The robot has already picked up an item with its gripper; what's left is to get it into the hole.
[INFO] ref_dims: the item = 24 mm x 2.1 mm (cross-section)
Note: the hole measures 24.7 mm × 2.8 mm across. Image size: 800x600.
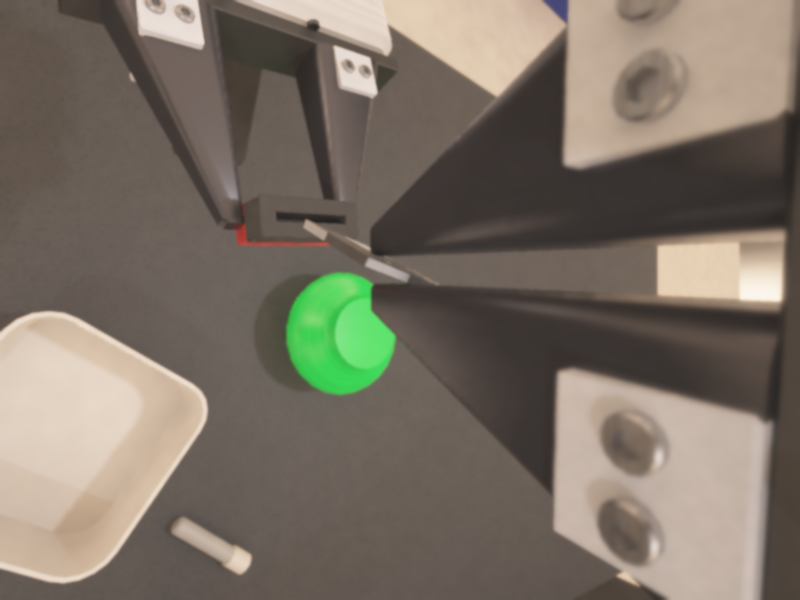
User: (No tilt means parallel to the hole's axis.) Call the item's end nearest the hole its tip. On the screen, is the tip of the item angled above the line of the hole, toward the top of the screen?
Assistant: Yes
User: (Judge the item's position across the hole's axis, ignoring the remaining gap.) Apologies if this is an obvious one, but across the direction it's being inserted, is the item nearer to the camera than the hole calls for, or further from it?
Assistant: nearer
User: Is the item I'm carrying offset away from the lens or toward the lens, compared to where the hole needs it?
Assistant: It's offset toward the lens.
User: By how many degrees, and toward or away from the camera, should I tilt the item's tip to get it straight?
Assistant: 11 degrees, toward the camera.
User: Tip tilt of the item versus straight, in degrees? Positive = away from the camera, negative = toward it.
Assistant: +11°
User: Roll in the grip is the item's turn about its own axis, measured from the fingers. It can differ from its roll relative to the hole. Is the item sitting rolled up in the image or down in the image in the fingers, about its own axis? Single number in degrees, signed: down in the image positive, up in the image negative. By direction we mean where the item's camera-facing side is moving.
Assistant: -18
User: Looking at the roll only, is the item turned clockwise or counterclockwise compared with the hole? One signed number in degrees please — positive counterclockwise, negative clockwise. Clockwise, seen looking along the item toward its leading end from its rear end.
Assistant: -20
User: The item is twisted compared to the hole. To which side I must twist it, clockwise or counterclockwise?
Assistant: Counterclockwise
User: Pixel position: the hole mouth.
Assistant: (313, 218)
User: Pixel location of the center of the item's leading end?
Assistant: (342, 239)
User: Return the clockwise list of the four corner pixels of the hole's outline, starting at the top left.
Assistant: (276, 211), (345, 215), (346, 223), (276, 220)
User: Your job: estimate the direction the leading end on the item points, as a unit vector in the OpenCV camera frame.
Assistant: [-0.54, -0.37, 0.76]
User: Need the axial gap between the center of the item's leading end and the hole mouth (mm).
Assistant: 27.6 mm
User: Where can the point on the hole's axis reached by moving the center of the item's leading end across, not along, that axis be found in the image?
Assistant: (360, 202)
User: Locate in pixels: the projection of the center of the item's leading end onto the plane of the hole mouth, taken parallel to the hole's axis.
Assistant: (297, 250)
